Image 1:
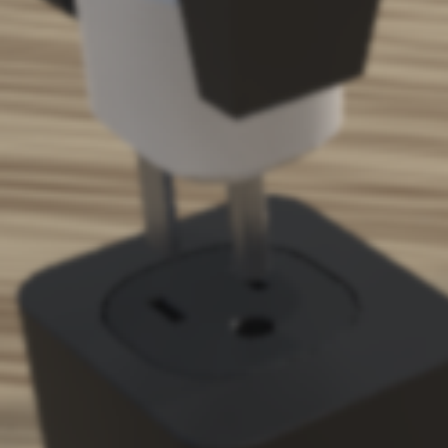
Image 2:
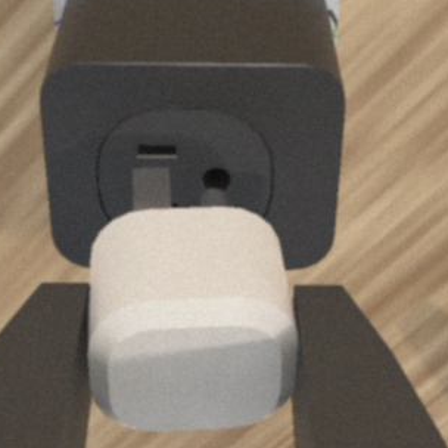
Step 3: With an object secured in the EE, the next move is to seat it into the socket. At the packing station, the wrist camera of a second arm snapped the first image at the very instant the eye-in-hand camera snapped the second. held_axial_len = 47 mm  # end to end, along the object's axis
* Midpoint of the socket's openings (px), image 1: (230, 307)
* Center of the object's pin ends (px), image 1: (227, 253)
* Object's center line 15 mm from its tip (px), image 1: (218, 154)
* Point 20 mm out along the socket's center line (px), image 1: (214, 172)
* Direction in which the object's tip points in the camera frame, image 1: [-0.03, 0.79, 0.61]
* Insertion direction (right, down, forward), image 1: [0.01, 0.83, 0.56]
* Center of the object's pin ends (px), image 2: (180, 199)
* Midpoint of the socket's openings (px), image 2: (185, 181)
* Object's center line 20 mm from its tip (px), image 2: (185, 267)
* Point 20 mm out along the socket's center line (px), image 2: (182, 243)
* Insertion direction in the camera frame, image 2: [-0.01, -0.56, 0.83]
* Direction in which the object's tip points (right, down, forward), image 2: [-0.08, -0.57, 0.82]
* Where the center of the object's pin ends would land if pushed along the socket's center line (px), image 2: (181, 176)
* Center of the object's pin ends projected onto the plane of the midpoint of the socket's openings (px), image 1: (233, 303)
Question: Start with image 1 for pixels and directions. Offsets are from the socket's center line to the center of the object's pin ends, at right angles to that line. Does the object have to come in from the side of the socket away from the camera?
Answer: Yes
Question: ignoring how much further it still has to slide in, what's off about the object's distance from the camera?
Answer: it's too far
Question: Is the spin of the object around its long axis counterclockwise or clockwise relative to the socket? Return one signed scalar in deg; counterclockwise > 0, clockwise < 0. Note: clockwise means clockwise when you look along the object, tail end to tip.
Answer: 0
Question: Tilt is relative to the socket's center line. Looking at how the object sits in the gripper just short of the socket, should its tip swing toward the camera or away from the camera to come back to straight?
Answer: Its tip should swing 4° toward the camera.
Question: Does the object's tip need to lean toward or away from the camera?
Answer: It needs to lean toward the camera.
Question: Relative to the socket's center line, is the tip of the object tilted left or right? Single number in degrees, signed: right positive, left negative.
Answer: -1
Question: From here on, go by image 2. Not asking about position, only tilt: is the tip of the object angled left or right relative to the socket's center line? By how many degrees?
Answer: 4° left
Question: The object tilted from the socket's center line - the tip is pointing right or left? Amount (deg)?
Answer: 4° left
